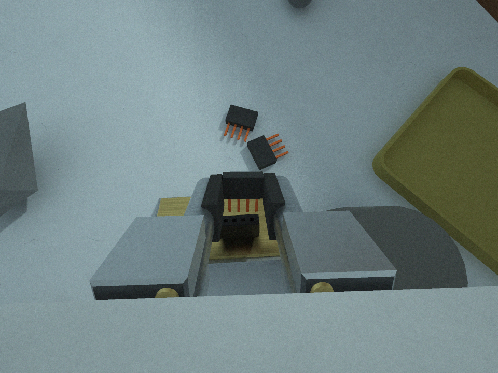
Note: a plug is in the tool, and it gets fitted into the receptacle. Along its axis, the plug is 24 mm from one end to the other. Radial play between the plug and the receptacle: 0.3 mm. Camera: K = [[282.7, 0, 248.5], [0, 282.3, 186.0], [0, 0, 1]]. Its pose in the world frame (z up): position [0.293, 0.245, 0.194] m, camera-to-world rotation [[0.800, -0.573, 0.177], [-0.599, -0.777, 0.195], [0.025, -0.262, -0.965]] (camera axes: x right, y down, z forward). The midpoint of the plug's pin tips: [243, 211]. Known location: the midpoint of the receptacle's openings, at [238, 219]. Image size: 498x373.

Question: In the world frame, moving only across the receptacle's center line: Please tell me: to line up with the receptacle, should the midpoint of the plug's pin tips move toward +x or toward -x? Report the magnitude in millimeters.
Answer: 3.0 mm -x
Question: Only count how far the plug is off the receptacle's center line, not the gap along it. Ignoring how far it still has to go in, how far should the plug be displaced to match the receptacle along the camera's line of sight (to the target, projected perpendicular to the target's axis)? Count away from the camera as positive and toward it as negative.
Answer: -1.7 mm
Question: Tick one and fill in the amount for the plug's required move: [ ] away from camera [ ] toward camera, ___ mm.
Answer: Toward camera, 1.7 mm
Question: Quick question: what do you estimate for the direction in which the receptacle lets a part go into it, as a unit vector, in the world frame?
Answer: [-0.29, -0.44, -0.85]
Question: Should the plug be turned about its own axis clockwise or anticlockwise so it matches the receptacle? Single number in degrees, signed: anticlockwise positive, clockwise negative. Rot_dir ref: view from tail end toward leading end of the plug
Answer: 2
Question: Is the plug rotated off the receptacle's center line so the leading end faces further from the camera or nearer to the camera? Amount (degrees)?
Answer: 10 degrees nearer
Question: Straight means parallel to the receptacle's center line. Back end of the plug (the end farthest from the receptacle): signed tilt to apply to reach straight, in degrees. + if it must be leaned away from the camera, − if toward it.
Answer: -10°
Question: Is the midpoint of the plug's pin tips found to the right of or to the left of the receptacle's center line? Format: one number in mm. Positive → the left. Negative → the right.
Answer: -2.7
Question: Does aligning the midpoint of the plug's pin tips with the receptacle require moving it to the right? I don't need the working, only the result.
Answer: no
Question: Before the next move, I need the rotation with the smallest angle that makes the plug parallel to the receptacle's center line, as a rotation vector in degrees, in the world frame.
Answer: [7, -6, 1]
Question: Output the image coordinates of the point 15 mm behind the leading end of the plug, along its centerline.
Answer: [243, 189]
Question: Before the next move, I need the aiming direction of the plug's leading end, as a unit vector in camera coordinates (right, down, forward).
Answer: [-0.01, 0.83, 0.55]
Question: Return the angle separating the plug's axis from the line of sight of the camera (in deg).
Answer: 51
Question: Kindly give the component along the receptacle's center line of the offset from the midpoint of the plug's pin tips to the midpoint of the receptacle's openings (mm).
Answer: 5.5
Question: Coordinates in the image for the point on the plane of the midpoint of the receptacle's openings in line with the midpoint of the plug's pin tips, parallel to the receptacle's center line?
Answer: [243, 217]
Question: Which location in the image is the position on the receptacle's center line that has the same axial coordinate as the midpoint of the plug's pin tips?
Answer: [238, 213]
